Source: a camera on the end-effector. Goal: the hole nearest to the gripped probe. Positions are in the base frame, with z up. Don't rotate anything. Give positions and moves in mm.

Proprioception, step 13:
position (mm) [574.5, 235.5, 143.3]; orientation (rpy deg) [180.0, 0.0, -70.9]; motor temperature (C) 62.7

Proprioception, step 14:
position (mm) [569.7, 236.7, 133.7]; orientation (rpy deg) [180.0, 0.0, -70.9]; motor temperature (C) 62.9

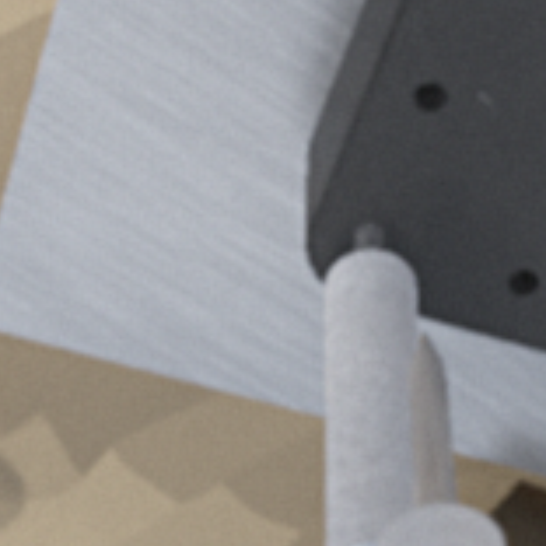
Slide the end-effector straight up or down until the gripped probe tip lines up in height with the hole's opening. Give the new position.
[569.7, 236.7, 86.2]
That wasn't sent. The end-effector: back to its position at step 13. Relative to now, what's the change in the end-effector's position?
[4.8, -1.2, 9.6]
